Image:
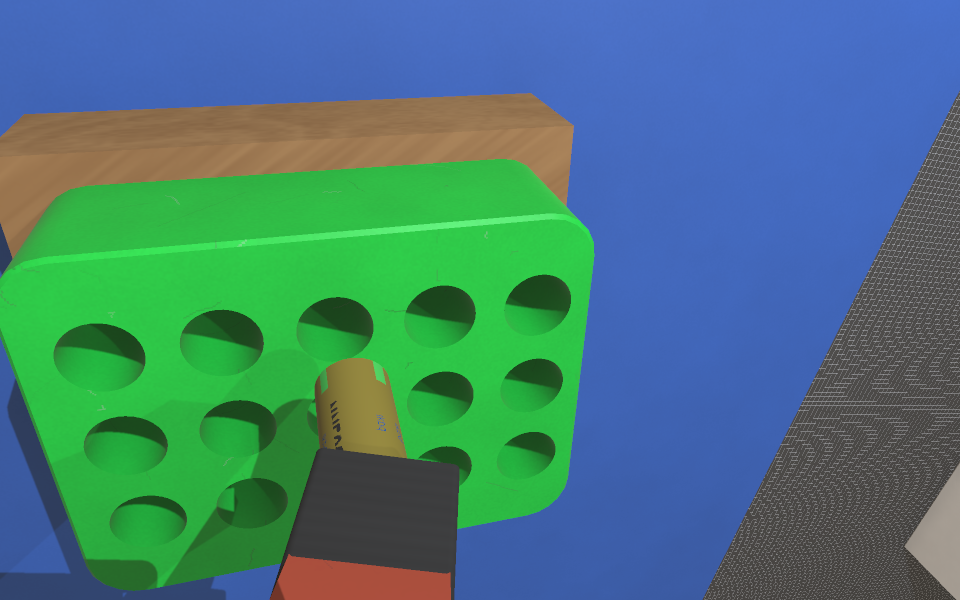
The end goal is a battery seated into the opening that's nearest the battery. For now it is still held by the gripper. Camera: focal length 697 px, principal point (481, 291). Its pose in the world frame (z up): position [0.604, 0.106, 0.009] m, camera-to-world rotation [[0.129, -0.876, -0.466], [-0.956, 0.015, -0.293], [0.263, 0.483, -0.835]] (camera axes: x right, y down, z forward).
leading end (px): (352, 385)
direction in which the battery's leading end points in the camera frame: [-0.25, -0.55, 0.80]
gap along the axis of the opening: 23.6 mm
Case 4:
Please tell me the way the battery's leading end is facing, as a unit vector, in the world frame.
[0.08, 0.00, -1.00]
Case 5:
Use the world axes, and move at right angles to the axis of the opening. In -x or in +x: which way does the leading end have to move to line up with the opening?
-x
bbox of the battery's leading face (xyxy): [314, 356, 389, 413]
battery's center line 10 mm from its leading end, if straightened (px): (358, 418)
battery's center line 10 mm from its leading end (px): (358, 422)
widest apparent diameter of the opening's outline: 78 px
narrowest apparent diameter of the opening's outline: 64 px
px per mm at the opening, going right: 4.6
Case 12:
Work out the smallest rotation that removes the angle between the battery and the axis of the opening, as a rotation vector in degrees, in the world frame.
[0, 5, 0]
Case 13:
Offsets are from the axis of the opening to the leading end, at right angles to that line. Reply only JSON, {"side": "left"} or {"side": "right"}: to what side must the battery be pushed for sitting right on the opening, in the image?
{"side": "left"}
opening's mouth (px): (335, 330)
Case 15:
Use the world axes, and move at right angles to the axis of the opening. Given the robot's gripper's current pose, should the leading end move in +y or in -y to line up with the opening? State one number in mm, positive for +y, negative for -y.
1.0
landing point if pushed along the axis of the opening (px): (340, 321)
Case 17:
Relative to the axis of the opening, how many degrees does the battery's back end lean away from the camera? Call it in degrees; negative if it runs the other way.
4
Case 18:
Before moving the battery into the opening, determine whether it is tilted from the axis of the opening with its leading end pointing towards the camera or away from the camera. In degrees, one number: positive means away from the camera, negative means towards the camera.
-4
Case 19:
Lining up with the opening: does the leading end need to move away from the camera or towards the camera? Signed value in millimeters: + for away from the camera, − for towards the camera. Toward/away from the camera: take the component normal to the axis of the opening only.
1.9
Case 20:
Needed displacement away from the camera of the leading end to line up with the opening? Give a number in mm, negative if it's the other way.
1.9
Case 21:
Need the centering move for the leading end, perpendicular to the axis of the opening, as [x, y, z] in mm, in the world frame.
[-2.2, 1.0, 0.0]
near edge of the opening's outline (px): (329, 297)
